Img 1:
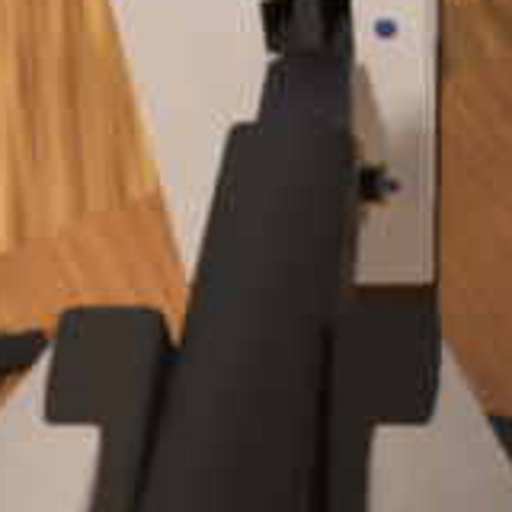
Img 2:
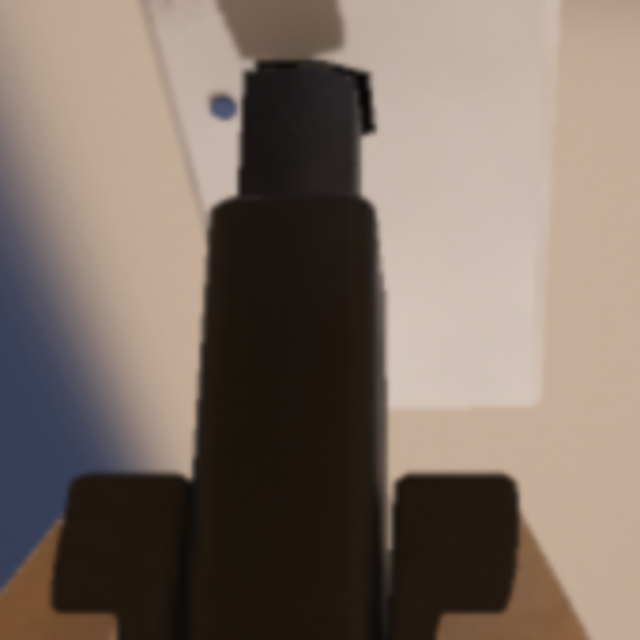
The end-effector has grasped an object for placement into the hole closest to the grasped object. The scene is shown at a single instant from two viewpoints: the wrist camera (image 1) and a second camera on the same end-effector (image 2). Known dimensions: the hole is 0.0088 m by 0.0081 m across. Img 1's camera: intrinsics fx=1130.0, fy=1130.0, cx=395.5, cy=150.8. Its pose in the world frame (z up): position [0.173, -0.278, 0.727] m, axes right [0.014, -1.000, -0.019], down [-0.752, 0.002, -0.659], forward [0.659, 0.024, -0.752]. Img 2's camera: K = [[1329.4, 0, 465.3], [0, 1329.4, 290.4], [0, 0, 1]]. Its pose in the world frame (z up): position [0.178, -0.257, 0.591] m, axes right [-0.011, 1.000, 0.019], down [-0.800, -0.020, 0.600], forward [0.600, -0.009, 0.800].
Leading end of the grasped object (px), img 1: (311, 85)
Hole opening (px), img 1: (308, 27)
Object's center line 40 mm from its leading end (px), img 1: (246, 491)
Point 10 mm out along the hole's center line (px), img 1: (300, 109)
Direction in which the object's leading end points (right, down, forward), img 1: [0.05, -0.68, 0.73]
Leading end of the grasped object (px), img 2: (305, 103)
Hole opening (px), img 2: (317, 104)
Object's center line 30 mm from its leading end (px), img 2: (296, 514)
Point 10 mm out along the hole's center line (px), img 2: (309, 209)
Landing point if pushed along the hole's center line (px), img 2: (308, 67)
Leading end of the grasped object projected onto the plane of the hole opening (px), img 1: (314, 57)

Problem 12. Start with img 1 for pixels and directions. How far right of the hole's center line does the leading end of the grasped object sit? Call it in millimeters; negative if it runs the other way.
0.8

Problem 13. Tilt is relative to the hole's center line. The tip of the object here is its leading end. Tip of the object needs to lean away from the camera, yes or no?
No

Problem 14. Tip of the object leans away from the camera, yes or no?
Yes

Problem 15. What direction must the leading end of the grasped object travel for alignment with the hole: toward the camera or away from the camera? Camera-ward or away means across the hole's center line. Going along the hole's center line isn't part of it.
Toward

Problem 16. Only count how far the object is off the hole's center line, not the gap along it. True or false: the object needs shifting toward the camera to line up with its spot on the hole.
True

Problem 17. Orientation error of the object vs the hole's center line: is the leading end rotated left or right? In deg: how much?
Right, 3°

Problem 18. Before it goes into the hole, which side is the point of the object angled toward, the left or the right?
It's angled toward the right.

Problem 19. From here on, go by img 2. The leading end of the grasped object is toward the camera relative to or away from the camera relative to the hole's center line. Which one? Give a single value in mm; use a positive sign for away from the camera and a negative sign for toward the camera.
-3.6

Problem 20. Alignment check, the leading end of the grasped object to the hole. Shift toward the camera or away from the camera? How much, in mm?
Away, 3.6 mm
